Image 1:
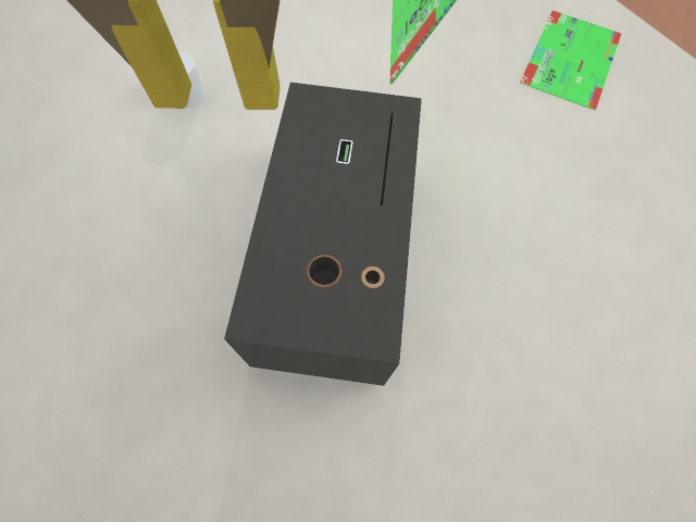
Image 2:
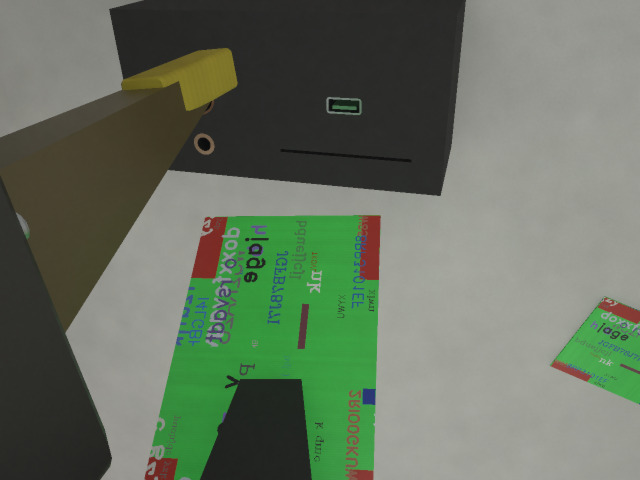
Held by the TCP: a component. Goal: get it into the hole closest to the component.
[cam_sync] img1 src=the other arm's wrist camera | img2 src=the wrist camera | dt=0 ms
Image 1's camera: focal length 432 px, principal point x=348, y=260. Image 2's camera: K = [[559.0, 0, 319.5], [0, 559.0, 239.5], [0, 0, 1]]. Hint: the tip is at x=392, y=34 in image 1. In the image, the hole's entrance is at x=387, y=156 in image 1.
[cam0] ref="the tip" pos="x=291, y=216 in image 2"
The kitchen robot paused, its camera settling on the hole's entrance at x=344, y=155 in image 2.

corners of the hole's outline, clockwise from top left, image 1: x=390, y=114, x=393, y=114, x=382, y=203, x=380, y=203
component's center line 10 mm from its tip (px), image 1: x=410, y=8
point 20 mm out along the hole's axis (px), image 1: x=392, y=127
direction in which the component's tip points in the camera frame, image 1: [-0.50, 0.44, 0.75]
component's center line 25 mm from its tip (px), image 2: x=281, y=289
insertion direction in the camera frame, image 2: [0.27, -0.49, 0.83]
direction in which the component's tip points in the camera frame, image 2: [0.08, -0.84, 0.53]
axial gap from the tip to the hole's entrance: 65 mm
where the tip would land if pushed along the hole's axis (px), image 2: x=342, y=142
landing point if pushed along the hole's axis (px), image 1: x=375, y=156
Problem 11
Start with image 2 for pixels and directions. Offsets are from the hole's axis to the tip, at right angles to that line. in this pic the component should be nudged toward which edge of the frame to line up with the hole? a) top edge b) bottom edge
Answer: b
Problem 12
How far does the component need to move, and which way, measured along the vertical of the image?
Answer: 6 mm toward the bottom
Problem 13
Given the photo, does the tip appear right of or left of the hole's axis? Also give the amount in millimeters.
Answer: 1 mm left
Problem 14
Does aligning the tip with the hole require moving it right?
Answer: yes
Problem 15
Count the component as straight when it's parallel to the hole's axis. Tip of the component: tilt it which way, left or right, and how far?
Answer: 9° to the right
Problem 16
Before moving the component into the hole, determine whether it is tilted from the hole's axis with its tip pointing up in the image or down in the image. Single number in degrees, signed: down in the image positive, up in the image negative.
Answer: -27
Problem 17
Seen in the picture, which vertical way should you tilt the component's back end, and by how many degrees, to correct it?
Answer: Up, 27°
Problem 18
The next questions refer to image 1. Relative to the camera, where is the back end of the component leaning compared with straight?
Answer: Away from the camera
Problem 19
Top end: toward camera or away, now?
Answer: away
